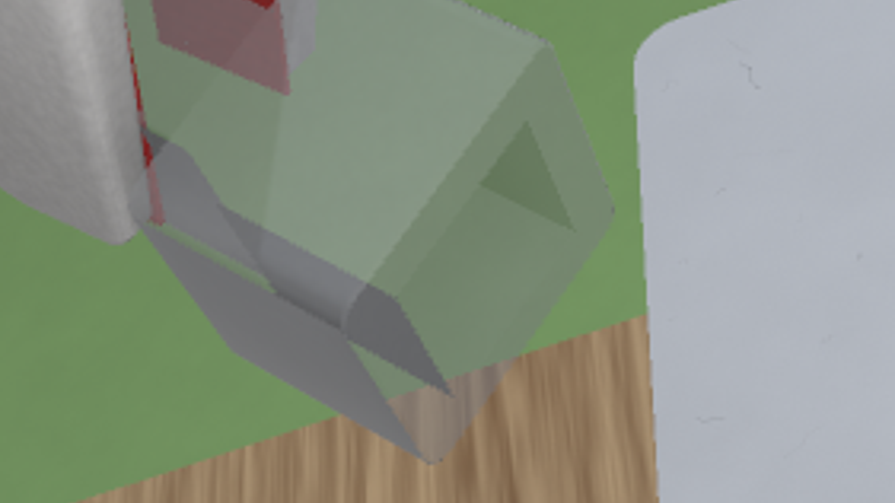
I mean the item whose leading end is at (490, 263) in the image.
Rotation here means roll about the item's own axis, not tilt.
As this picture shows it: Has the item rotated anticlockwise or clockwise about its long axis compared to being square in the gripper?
anticlockwise

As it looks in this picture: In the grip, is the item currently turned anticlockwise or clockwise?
anticlockwise

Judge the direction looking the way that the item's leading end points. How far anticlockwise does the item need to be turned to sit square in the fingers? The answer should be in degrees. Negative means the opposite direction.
18

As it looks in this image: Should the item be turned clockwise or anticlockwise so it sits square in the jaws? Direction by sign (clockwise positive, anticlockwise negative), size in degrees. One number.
18
